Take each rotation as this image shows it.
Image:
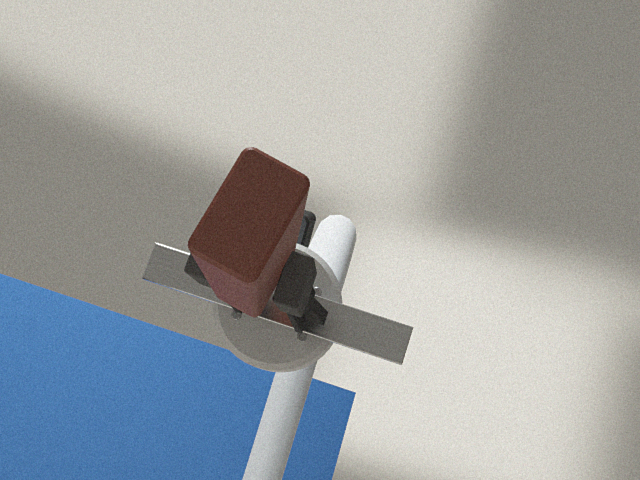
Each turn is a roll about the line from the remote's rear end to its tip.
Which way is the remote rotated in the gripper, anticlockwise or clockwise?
clockwise
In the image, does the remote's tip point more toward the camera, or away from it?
toward
